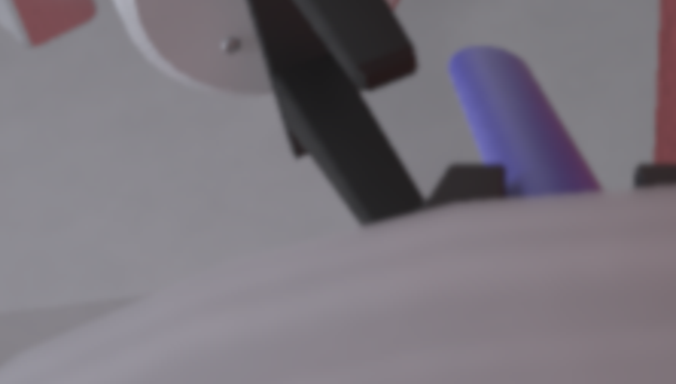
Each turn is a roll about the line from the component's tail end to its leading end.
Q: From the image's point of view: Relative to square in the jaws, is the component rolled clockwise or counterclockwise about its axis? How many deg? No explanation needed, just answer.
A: clockwise, 17°
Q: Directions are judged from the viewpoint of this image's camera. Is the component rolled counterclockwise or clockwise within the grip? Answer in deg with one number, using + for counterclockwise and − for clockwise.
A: -17
